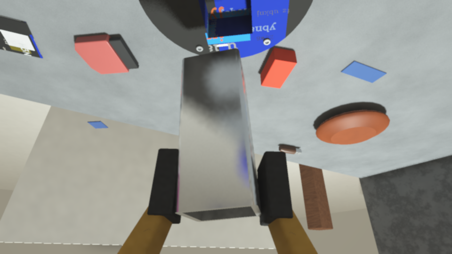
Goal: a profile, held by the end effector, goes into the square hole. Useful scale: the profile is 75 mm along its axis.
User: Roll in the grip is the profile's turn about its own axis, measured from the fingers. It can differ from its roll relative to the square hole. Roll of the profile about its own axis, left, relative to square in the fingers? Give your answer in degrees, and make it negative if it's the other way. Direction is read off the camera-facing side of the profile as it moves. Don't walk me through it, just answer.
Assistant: 12.6

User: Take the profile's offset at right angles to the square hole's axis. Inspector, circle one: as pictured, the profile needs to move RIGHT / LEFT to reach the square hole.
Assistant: Right

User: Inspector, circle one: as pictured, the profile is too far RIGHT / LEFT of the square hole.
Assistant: Left

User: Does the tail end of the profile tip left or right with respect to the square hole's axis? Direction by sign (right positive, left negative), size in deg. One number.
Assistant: 4.0

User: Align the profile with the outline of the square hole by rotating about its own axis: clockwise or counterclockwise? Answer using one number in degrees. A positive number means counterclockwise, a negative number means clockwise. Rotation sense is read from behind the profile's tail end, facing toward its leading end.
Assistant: -3.2

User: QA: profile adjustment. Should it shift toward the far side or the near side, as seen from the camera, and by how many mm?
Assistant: Near side, 3.8 mm

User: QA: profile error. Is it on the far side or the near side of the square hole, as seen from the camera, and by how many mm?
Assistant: Far side, 3.8 mm
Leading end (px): (216, 72)
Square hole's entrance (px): (227, 16)
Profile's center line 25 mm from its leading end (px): (217, 110)
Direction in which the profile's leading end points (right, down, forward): [-0.06, -0.87, 0.48]

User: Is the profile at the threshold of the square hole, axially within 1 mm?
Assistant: No
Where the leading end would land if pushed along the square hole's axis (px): (218, 20)
